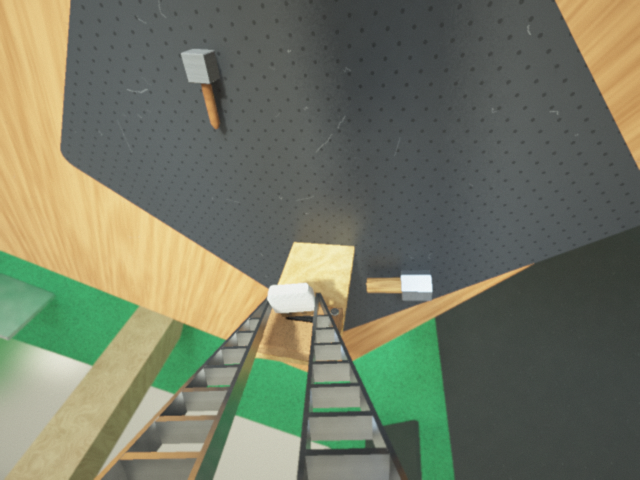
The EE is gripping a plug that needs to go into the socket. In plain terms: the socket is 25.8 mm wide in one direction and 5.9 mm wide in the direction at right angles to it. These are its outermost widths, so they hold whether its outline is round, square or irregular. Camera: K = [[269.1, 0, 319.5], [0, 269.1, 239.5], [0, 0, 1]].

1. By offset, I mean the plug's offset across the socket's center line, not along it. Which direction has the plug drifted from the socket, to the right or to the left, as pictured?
It has drifted to the left.

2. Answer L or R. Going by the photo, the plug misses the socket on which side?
L

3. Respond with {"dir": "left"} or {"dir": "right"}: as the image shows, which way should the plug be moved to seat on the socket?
{"dir": "right"}

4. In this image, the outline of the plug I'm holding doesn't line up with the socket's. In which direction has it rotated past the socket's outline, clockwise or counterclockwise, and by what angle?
Counterclockwise, 11°.

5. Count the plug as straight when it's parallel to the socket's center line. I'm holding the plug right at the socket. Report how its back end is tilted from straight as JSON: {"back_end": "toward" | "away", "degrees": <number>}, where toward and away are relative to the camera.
{"back_end": "toward", "degrees": 6}

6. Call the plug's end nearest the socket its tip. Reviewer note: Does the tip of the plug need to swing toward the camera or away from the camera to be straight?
The tip needs to swing 6° toward the camera.

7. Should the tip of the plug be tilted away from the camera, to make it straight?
No

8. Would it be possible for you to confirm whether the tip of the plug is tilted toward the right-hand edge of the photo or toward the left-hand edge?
It is tilted toward the right-hand edge.
